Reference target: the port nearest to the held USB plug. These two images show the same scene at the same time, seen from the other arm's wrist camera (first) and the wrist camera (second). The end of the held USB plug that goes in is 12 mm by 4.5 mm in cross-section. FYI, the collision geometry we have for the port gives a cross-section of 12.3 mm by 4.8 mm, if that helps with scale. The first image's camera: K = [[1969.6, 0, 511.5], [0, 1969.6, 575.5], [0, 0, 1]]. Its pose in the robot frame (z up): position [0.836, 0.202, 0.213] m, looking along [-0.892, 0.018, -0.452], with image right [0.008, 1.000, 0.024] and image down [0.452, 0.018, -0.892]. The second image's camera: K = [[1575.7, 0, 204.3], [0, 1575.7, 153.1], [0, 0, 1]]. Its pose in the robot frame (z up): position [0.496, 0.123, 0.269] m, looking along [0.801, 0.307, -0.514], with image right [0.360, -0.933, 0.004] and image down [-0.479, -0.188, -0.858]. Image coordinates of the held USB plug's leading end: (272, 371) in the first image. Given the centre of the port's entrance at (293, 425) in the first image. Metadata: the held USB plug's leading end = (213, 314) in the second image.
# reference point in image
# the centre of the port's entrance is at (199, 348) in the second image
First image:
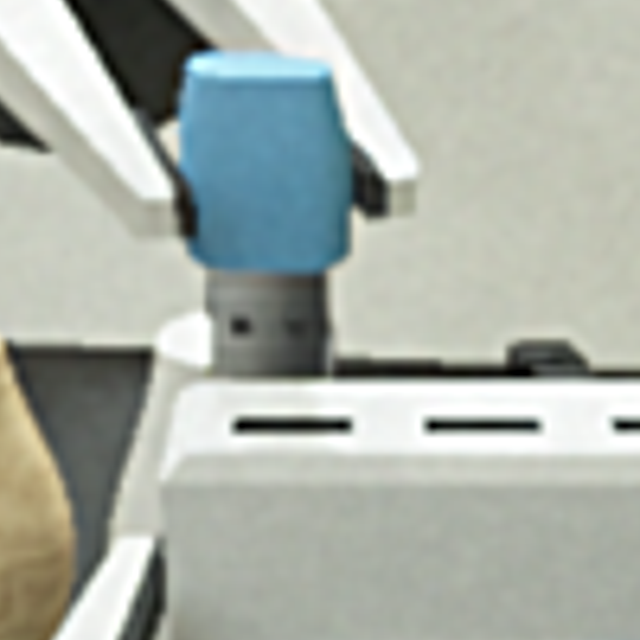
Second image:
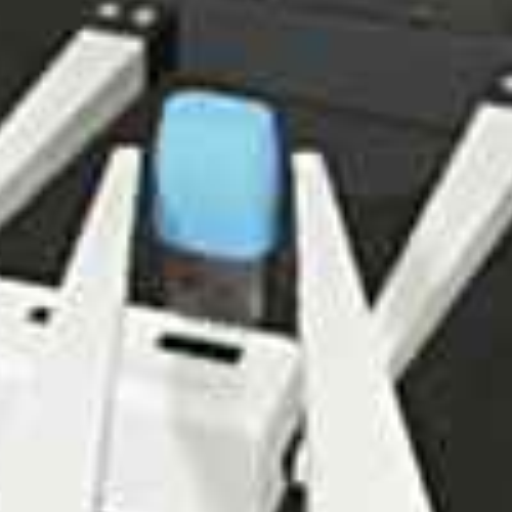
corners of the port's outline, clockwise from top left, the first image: (233, 414), (354, 415), (354, 435), (229, 435)
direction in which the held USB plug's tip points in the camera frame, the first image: [-0.03, 0.87, 0.49]
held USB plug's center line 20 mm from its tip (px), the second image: (216, 182)
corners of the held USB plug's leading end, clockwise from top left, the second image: (177, 295), (261, 314), (250, 332), (164, 313)
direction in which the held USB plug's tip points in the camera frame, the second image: [-0.02, 0.88, 0.47]
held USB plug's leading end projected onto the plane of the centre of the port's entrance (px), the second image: (212, 350)
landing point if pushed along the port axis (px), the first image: (274, 425)
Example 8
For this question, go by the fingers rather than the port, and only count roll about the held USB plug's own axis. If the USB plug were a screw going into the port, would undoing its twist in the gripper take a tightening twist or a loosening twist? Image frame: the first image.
It would take a loosening twist of 19 degrees.
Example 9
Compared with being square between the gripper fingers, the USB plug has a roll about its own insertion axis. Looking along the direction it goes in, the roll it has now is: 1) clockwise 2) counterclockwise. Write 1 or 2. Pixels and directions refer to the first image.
1
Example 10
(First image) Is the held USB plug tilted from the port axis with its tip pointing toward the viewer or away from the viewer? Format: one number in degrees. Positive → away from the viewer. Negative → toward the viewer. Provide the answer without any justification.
0
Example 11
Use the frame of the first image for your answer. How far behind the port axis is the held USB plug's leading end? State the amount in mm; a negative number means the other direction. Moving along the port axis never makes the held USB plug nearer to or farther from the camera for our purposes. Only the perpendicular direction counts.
0.0
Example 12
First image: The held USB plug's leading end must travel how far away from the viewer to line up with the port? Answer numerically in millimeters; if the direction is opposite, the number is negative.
0.0
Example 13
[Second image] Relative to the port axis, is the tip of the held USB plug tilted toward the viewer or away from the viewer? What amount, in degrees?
0°
